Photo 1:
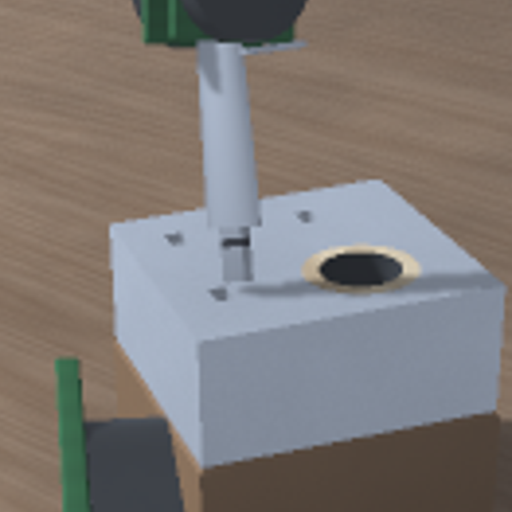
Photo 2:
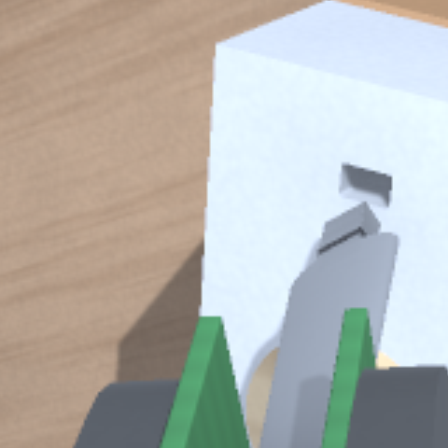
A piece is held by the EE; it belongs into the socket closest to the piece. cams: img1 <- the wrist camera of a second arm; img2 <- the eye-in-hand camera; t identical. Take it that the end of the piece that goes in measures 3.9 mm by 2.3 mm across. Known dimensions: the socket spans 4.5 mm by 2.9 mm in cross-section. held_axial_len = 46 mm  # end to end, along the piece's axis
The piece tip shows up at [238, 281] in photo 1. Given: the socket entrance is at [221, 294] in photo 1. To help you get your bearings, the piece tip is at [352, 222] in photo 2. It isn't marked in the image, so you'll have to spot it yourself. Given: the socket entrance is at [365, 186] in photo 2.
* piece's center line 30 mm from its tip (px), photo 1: [222, 78]
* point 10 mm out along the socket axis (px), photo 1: [220, 232]
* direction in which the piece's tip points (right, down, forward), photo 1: [0.10, 0.97, 0.21]
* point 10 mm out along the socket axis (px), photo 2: [311, 221]
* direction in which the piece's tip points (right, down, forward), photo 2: [-0.05, -0.52, 0.85]
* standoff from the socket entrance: 1.7 mm
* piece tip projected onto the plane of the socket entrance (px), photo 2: [361, 217]
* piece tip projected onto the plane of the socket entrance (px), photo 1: [238, 291]
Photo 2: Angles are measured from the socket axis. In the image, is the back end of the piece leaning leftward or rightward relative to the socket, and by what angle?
Rightward, 19°
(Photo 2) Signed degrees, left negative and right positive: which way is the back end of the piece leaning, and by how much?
+19°
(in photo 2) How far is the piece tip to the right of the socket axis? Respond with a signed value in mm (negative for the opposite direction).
-0.5
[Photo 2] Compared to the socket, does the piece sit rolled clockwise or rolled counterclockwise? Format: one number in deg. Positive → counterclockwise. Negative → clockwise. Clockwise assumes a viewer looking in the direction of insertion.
38
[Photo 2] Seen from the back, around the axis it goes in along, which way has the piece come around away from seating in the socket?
Counterclockwise
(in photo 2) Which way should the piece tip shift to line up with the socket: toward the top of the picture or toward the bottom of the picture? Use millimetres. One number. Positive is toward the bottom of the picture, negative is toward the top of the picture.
-2.6
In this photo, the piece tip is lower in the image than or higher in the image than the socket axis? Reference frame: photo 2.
lower
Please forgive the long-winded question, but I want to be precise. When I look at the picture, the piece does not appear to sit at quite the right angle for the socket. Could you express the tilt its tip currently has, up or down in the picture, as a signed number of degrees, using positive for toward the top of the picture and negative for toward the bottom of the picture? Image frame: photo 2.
+6°
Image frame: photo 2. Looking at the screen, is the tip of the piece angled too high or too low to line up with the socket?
Too high
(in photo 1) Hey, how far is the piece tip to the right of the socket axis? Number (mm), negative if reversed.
2.6
